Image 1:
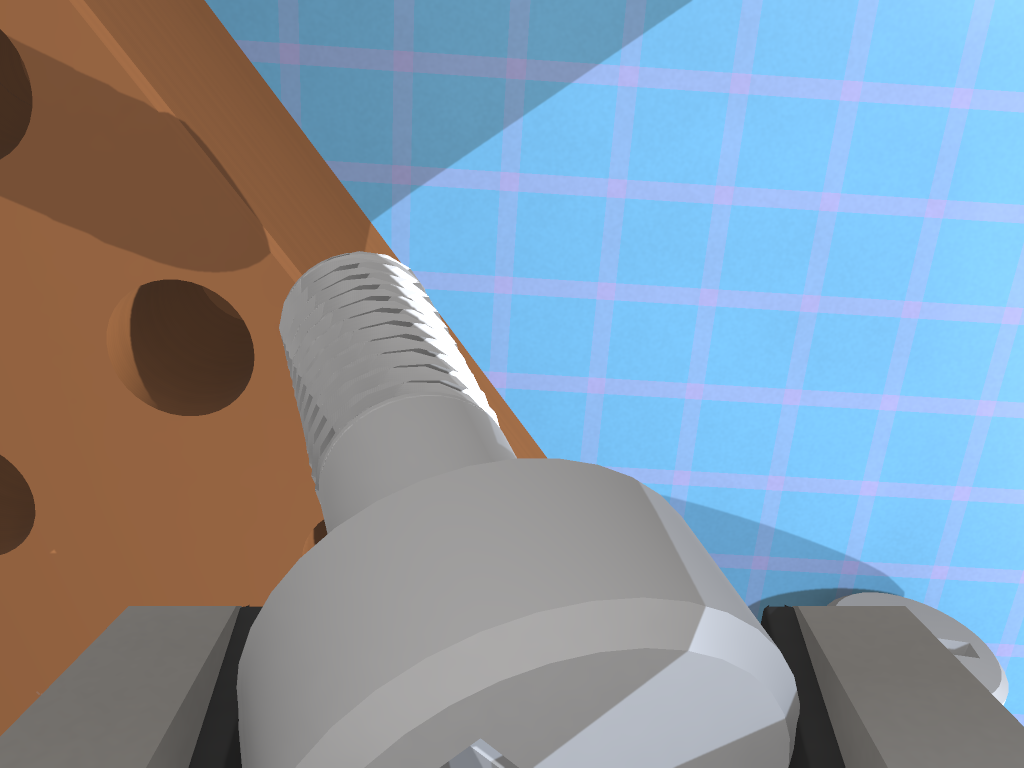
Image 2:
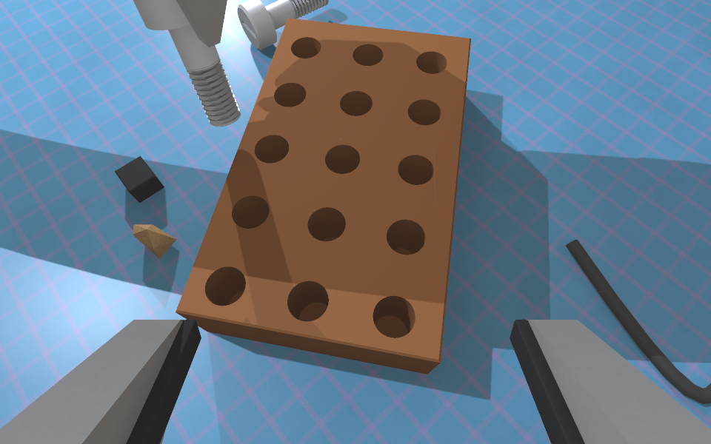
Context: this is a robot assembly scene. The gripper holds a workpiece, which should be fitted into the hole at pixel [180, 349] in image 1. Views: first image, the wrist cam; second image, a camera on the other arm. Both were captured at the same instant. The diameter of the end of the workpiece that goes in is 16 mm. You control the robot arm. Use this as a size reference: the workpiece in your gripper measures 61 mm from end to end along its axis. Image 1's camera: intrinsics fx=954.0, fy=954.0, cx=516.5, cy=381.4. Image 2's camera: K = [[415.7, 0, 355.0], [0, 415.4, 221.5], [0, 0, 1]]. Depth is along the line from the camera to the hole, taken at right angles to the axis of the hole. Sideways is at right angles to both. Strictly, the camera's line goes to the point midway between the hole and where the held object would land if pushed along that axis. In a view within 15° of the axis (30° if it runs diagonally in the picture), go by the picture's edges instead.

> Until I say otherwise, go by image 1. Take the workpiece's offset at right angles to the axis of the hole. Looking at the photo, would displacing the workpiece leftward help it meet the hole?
Yes

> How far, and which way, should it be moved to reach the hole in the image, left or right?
22.7 mm left

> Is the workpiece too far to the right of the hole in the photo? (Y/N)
Y

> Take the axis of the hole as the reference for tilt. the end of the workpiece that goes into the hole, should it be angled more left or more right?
right

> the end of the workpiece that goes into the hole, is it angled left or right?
left

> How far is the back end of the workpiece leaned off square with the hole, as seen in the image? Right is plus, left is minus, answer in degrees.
18°

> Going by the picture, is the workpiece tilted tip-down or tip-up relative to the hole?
tip-up

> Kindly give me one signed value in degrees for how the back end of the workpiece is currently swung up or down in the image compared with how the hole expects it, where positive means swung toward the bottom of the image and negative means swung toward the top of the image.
+8°

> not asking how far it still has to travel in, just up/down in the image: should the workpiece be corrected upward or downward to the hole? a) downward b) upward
a
